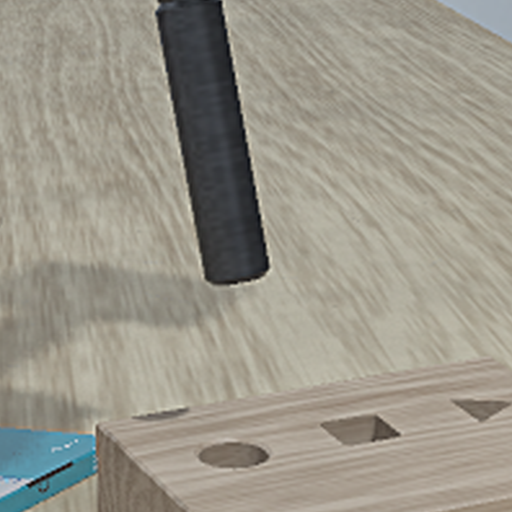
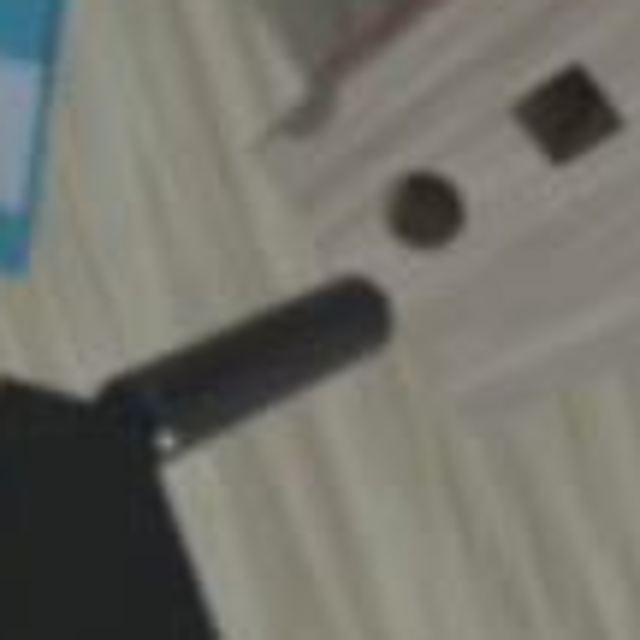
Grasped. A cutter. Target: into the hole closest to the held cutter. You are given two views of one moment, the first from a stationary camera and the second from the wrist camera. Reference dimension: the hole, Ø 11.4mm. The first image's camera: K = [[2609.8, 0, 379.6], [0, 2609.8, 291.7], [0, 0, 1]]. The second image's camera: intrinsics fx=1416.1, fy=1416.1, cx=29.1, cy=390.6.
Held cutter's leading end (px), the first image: (238, 280)
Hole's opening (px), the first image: (233, 452)
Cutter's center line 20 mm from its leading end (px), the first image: (215, 155)
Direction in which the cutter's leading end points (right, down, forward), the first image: [0.17, 0.98, 0.14]
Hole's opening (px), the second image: (421, 211)
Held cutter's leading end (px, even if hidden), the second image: (360, 313)
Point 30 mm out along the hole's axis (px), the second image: (353, 309)
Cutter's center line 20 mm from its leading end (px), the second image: (266, 359)
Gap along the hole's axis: 29.9 mm
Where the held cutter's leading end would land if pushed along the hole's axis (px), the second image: (427, 215)
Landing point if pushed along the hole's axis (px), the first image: (237, 454)
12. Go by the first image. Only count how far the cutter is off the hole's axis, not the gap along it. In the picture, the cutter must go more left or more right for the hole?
More left
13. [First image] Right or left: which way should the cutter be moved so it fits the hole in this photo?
left
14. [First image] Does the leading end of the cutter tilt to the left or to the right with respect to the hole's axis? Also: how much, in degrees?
11° right
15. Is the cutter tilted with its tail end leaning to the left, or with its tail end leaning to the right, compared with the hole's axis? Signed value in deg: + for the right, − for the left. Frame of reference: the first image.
-11
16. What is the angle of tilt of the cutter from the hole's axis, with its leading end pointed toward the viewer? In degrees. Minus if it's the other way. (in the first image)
13
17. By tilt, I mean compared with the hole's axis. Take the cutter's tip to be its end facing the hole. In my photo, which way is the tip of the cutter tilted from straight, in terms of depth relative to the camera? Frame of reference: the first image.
Toward the camera
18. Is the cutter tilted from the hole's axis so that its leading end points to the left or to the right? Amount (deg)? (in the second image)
15° right
